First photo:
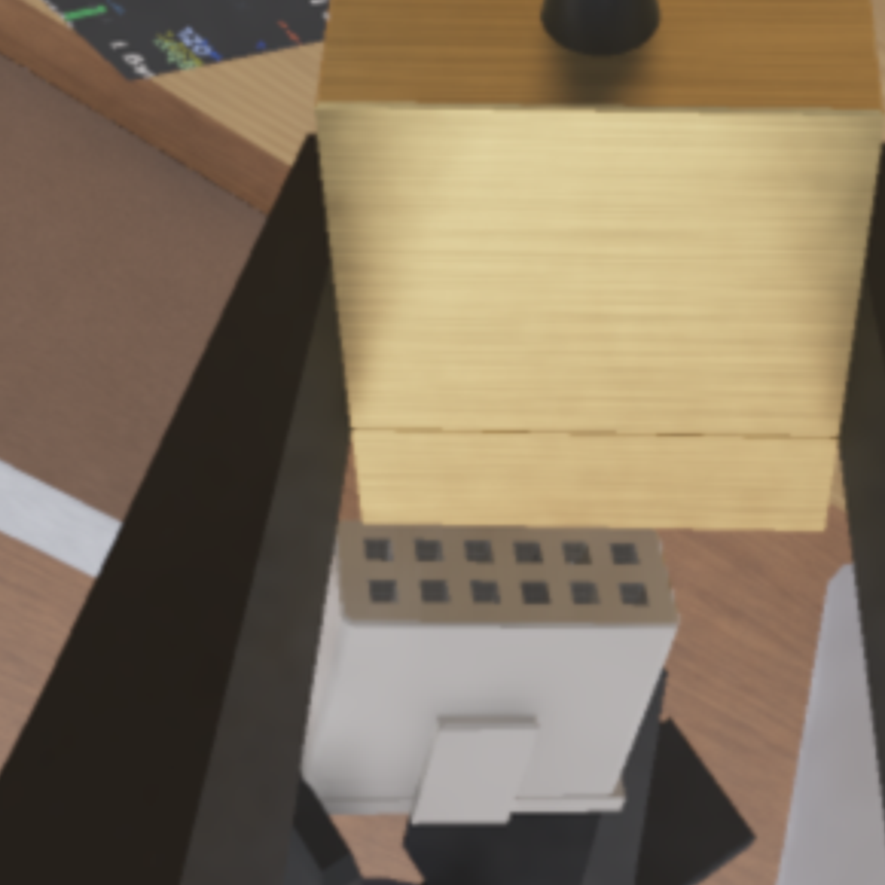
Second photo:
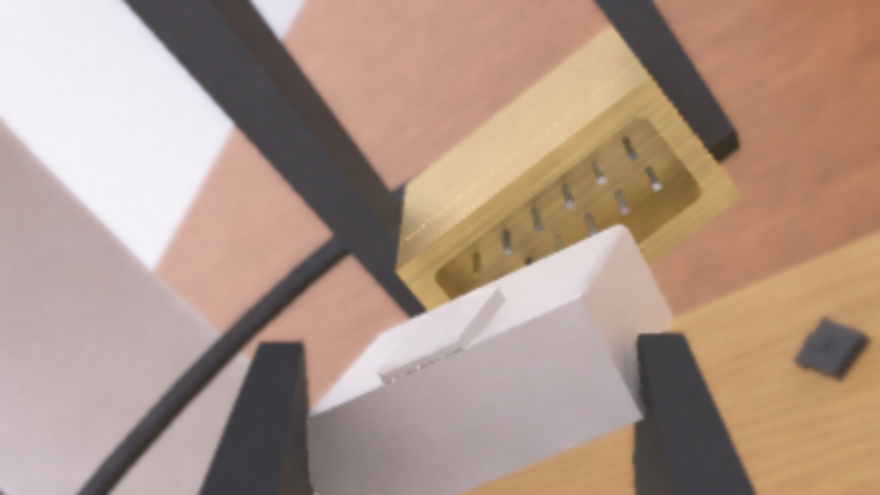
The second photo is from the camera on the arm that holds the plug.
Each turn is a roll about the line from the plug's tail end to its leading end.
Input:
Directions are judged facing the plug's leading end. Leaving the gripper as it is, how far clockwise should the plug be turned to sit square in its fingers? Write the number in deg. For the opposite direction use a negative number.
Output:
-28
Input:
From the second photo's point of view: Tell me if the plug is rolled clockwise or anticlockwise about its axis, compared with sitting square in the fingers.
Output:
Anticlockwise
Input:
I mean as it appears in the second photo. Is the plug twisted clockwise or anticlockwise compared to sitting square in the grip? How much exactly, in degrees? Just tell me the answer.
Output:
Anticlockwise, 28 deg
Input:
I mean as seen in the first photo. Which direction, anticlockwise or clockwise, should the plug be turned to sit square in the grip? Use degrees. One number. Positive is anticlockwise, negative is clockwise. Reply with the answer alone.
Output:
28
